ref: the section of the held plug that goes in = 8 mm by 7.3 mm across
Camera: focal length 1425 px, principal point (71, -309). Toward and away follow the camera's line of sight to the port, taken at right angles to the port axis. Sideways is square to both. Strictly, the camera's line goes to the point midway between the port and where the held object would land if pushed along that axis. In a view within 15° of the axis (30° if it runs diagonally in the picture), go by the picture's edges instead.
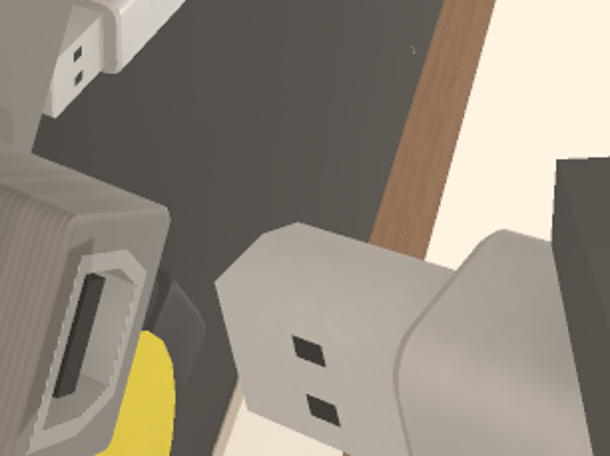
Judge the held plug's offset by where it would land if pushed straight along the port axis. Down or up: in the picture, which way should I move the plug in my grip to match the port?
down

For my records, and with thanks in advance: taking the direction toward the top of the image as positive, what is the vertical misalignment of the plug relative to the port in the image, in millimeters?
+5.5 mm

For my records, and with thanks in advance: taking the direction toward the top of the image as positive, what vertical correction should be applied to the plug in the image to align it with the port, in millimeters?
-5.5 mm

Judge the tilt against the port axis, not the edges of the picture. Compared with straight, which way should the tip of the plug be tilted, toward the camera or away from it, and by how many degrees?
Toward the camera, 18°

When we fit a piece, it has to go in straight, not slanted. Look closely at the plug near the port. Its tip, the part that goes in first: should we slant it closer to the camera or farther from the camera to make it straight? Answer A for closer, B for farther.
A

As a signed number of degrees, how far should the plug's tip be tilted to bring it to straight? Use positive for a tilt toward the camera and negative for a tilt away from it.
+18°

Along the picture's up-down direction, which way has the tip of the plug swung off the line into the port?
Downward

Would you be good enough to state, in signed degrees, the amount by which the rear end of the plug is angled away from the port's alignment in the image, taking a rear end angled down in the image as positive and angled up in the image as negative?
-2°

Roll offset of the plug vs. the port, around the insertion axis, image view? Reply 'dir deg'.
ccw 36

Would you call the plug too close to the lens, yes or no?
No
